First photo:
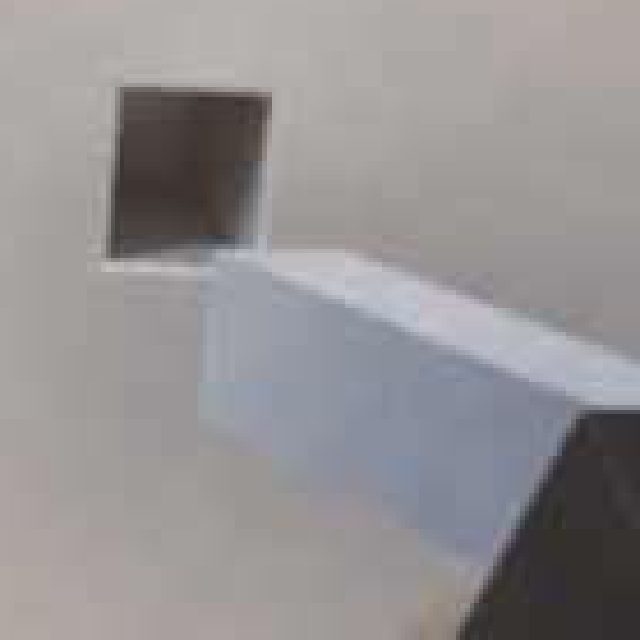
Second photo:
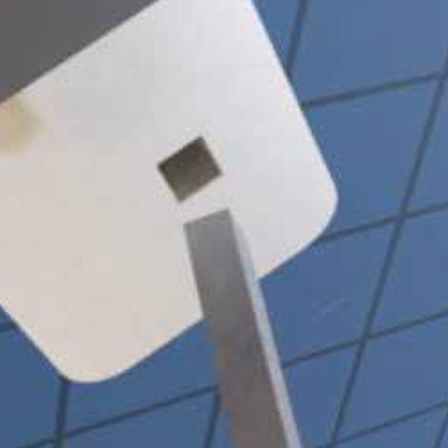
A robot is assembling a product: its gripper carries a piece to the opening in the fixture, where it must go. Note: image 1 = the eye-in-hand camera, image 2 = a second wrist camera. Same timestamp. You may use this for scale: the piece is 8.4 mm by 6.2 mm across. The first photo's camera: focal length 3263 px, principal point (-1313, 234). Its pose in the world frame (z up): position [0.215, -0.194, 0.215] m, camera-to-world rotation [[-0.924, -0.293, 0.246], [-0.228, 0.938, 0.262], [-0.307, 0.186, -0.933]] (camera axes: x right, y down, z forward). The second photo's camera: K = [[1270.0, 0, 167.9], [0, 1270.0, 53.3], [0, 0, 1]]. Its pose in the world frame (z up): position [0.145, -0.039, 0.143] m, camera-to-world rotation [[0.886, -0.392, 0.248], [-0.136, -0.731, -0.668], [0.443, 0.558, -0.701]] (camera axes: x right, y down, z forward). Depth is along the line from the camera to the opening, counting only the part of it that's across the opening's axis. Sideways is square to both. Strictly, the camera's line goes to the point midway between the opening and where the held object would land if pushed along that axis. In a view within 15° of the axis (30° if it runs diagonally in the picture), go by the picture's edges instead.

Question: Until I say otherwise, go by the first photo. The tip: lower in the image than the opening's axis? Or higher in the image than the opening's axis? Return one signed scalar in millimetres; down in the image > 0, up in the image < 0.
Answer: 4.9
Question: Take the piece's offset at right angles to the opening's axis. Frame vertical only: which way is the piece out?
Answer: Toward the bottom
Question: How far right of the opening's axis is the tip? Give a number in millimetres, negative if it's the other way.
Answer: 2.4
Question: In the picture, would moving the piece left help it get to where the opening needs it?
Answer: Yes
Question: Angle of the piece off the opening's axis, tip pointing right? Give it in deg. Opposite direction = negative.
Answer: -18
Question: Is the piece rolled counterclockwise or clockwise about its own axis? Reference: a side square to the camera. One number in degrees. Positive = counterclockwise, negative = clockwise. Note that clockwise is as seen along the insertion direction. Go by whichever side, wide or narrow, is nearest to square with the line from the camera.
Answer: 23
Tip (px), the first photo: (269, 334)
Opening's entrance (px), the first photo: (188, 180)
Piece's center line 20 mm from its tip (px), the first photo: (495, 435)
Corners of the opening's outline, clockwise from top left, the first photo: (121, 86), (274, 94), (255, 273), (104, 263)
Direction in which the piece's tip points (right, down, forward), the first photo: [0.00, -0.19, 0.98]
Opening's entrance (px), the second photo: (190, 170)
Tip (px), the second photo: (215, 232)
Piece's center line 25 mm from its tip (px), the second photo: (257, 408)
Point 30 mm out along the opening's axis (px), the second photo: (301, 322)
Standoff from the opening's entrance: 15.0 mm
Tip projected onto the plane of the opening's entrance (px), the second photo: (164, 160)
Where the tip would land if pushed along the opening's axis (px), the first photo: (228, 273)
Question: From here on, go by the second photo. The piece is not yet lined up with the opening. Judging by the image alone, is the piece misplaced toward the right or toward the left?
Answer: Toward the left
